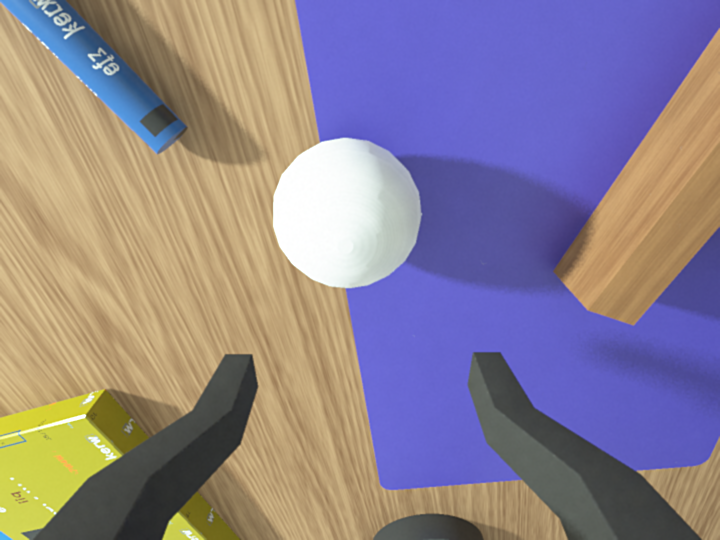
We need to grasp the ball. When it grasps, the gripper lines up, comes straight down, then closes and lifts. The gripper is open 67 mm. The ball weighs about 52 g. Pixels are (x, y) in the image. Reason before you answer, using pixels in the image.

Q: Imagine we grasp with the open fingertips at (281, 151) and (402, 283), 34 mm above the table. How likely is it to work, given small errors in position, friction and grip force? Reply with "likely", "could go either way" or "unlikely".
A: Way in: clear.
The fingers overlap it by 21 mm from their tips.
Width at the pads: 53 mm
Once gripped, the pads press on it about 10° from head-on.
Weight: about 52 g
Center of mass: (347, 215), 1 mm horizontally from the middle of where it's gripped
The pads can hold that.
Answer: likely
